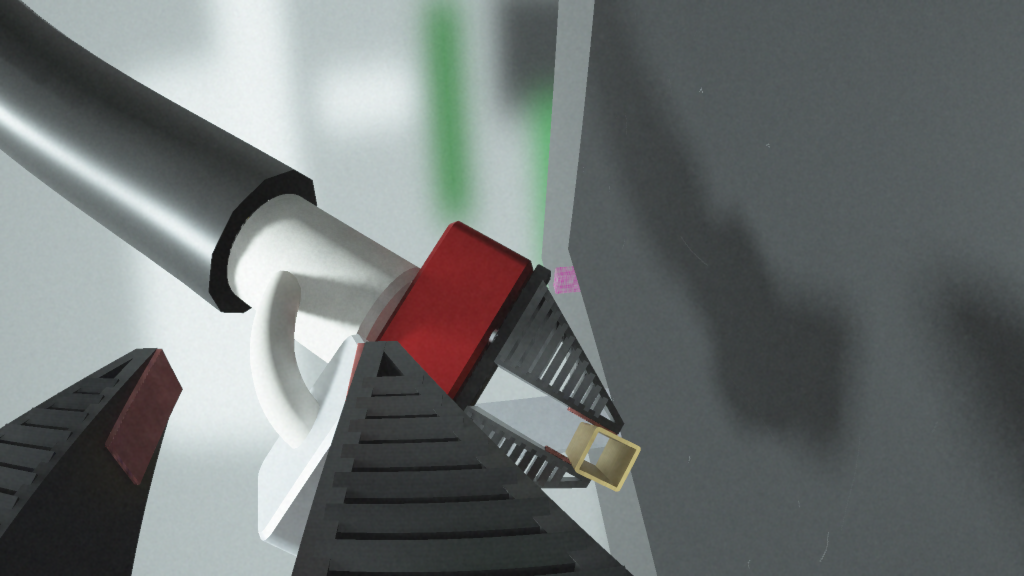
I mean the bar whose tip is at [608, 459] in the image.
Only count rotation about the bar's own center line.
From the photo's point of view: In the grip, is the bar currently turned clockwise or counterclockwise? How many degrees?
Counterclockwise, 3 degrees
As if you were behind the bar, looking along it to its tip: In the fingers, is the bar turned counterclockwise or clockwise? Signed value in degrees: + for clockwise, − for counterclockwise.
3
